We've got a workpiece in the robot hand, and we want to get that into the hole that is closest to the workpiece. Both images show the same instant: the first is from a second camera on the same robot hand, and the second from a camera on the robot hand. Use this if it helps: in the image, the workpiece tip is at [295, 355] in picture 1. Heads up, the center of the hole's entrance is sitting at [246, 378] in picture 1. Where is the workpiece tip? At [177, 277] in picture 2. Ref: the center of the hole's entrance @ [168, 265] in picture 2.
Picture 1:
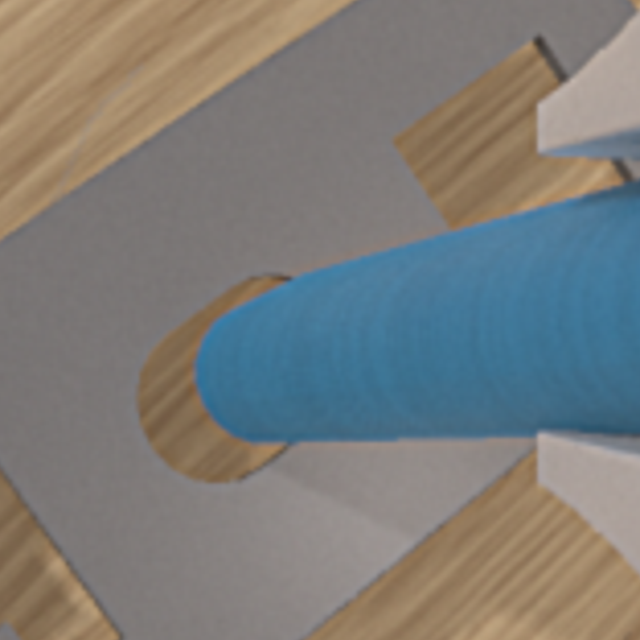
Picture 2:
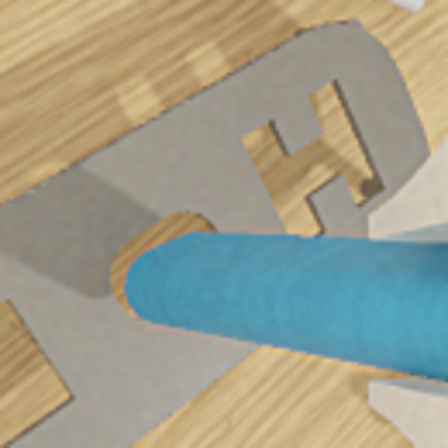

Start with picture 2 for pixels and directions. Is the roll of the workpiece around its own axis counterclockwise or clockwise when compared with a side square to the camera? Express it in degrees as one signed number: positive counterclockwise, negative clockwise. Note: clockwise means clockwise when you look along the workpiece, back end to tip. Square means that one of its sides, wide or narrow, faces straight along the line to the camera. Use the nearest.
29.6

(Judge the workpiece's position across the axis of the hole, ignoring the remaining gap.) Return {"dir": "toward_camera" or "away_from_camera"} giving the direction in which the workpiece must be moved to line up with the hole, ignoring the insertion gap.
{"dir": "away_from_camera"}

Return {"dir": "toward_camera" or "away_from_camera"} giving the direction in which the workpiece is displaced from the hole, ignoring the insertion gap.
{"dir": "toward_camera"}

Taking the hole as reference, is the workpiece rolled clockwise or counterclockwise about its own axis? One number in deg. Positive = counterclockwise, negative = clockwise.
-9.4

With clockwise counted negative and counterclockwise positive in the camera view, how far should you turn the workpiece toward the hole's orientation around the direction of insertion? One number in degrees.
+9.4°

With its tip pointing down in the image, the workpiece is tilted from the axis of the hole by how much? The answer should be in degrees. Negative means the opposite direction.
2.3

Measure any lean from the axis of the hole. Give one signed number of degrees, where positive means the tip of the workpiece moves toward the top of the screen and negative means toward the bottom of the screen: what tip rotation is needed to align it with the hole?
2.3
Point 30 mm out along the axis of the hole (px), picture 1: [346, 351]
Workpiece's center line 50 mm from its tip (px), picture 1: [506, 321]
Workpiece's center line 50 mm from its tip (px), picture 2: [340, 295]
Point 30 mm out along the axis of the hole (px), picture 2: [249, 280]
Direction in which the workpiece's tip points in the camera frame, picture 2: [-0.64, -0.08, 0.76]
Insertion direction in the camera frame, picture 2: [-0.63, -0.12, 0.77]
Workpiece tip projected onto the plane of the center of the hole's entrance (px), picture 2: [156, 272]
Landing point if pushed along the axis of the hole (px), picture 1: [268, 363]
